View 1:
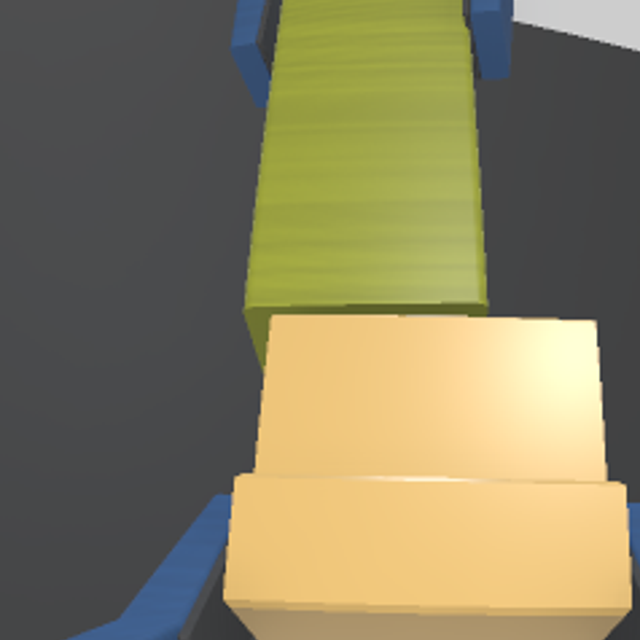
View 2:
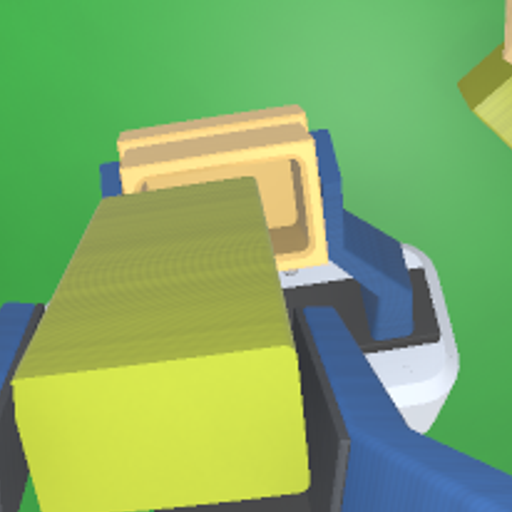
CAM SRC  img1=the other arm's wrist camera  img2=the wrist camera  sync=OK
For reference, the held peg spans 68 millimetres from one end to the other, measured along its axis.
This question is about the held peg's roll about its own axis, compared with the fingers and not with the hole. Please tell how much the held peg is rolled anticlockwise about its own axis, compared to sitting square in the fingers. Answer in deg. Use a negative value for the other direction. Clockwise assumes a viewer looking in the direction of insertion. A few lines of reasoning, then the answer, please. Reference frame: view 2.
Across its tip, its midline runs from [107, 242] to [262, 220]
Square in the fingers, that would run from [105, 229] to [263, 233]
So it's rolled about 10° anticlockwise
Answer: 10
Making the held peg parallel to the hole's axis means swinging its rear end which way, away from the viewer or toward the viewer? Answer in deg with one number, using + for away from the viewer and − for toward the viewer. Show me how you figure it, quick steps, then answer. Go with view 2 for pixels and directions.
Tip at [184, 231]
50 mm back along its center line: [170, 356]
If it were straight, that would be at [185, 357]
The difference has a component of 2.6 px toward the viewer
At about 7.99 px/mm, that's 2.6 / 7.99 = 0.3 mm
Its rear end leans asin(0.3 / 50) = 0° that way
Answer: 0
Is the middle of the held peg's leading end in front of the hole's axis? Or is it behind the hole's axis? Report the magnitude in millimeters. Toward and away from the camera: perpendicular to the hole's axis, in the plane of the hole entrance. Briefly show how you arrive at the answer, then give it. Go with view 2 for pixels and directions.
View 2: tip at [184, 231], hole at [226, 217]
View 1: tip at [368, 341], hole at [432, 367]
Let g be the gap along the axis, d the offset away from view 2's camera, and s the offset to the right in view 2
s ≈ -7.4 mm
In view 2 it looks 1.0 mm out along the axis: 0.27 g + 0.96 d + 0.09 s = 1.0
In view 1 it looks 2.8 mm out along the axis: 0.88 g + 0.48 d + 0.03 s = 2.8
Solving: g = 2.9 mm, d = 0.9 mm
Answer: behind, 0.9 mm
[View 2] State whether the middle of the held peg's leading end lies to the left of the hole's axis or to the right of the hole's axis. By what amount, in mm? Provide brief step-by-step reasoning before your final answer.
Tip at [184, 231], hole at [226, 217]
Gap along the axis ≈ 2.9 mm
Pushed straight in, it lands at [184, 226]
Its miss has a component of 43.0 px to the left
Scale that way ≈ 5.79 px/mm
Offset = 43.0 / 5.79 = 7.4 mm
Answer: left, 7.4 mm
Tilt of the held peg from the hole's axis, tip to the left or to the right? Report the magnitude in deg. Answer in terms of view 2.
right, 2°
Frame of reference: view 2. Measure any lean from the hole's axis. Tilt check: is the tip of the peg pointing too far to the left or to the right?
right
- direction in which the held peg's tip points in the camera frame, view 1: [0.00, 0.92, -0.38]
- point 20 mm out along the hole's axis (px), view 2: [233, 253]
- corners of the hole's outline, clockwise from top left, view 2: [138, 183], [299, 158], [311, 251], [155, 275]
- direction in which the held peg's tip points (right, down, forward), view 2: [0.08, -0.34, 0.94]
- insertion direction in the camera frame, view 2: [0.05, -0.35, 0.94]
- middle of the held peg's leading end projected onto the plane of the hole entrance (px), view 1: [366, 364]
